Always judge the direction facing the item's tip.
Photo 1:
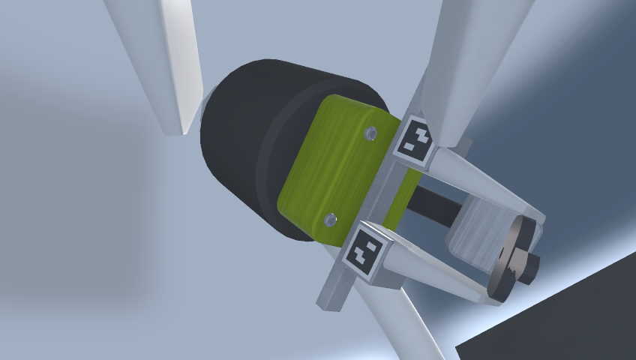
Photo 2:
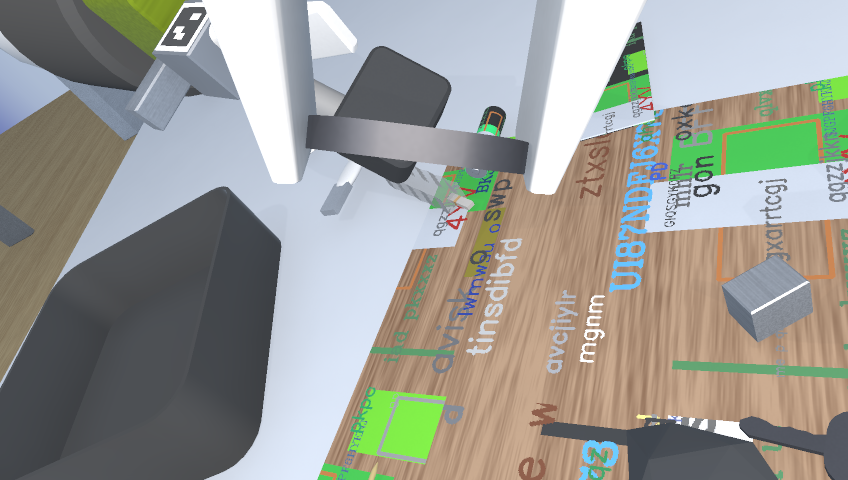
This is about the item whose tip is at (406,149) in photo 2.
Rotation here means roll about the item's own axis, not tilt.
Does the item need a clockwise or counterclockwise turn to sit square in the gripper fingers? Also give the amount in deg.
Clockwise, 4°
